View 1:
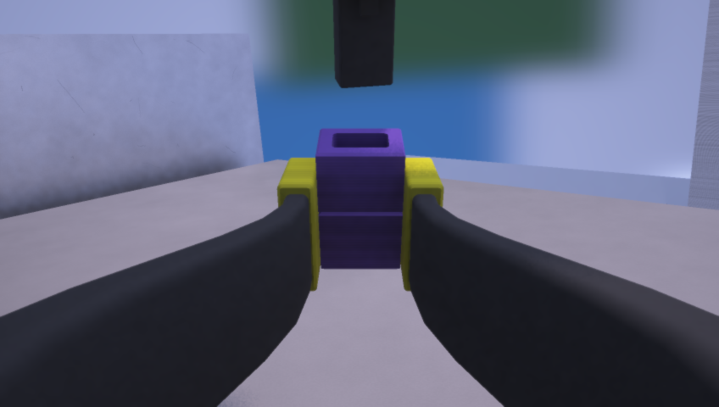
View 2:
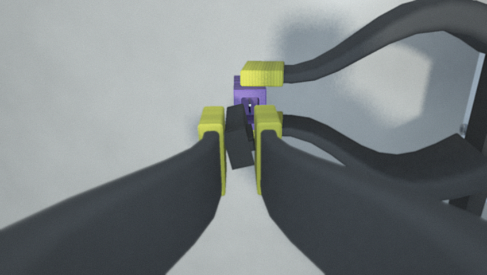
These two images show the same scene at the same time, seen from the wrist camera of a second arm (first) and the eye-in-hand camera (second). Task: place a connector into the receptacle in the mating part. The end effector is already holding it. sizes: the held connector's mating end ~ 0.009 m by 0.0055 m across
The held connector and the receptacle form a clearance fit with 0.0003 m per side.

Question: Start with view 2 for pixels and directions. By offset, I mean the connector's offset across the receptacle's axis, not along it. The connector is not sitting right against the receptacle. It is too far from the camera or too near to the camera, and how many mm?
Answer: Too near to the camera, by 1 mm.
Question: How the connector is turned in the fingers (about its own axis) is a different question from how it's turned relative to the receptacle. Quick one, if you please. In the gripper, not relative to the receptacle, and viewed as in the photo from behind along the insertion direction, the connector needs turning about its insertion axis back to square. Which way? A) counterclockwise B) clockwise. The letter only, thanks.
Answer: B
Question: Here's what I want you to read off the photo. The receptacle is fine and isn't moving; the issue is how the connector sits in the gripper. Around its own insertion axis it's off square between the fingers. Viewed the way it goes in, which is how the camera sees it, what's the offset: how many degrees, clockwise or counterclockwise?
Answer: 12 degrees counterclockwise
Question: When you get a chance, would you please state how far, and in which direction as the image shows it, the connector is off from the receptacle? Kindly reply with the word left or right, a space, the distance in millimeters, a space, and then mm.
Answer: left 4 mm
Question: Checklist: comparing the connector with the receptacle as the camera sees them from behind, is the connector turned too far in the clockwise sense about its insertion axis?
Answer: No
